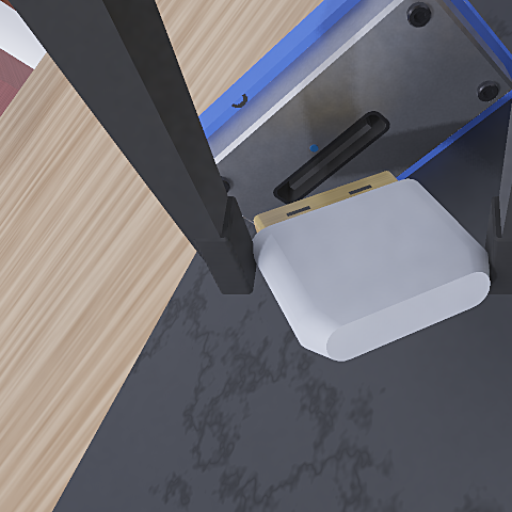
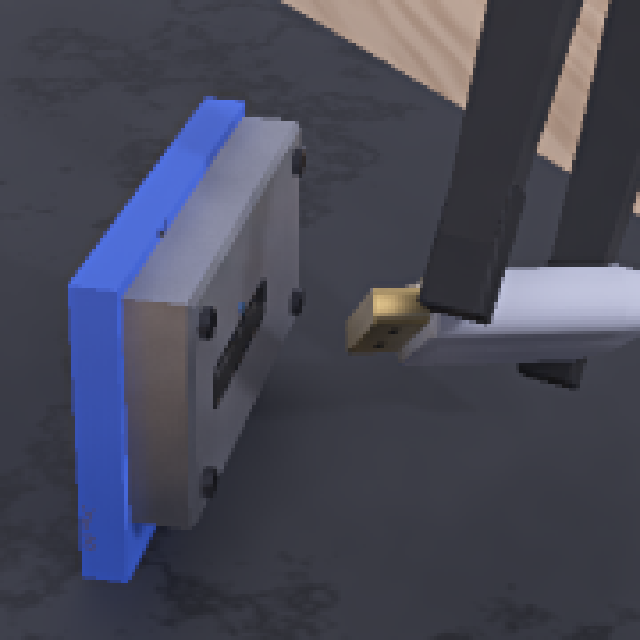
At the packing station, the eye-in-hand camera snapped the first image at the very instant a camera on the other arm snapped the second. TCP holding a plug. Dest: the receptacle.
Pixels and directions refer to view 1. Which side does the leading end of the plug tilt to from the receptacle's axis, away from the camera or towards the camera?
away

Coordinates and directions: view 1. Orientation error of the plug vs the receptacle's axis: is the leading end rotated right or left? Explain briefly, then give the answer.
Leading end at [325, 201]
30 mm back along its center line: [379, 273]
If it were straight, that would be at [345, 303]
The difference has a component of 39.4 px right
At about 5.03 px/mm, that's 39.4 / 5.03 = 7.8 mm
Its tail end leans asin(7.8 / 30) = 15° that way, so its leading end points left
Final answer: left

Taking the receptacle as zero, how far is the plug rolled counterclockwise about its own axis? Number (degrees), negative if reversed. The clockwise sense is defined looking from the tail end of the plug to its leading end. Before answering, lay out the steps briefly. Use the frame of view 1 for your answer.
Across its leading end, its midline runs from [254, 226] to [391, 179]
Matched to the receptacle, that would run from [278, 256] to [373, 145]
So it's rolled about 36° clockwise
Final answer: -36

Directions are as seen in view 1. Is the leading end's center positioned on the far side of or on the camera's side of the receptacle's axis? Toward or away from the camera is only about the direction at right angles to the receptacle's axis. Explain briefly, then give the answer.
View 1: leading end at [325, 201], receptacle at [330, 160]
View 2: leading end at [359, 322], receptacle at [240, 340]
Let g be the gap along the axis, d the offset away from view 1's camera, and s the offset to the right in view 1
s ≈ -3.2 mm
In view 1 it looks 9.0 mm out along the axis: 0.65 g + 0.76 d + 0.01 s = 9.0
In view 2 it looks 18.3 mm out along the axis: 0.98 g - 0.02 d + 0.21 s = 18.3
Solving: g = 19.3 mm, d = -4.6 mm
Final answer: camera's side
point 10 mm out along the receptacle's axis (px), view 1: [336, 186]
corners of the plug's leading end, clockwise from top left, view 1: [251, 216], [390, 168], [392, 189], [257, 236]
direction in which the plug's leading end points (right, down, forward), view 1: [-0.46, -0.56, 0.69]
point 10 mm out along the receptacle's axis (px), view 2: [301, 347]
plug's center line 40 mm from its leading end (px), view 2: [603, 315]
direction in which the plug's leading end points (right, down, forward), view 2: [-1.00, 0.03, -0.04]
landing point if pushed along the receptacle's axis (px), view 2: [240, 309]
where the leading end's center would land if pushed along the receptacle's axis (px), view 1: [314, 148]
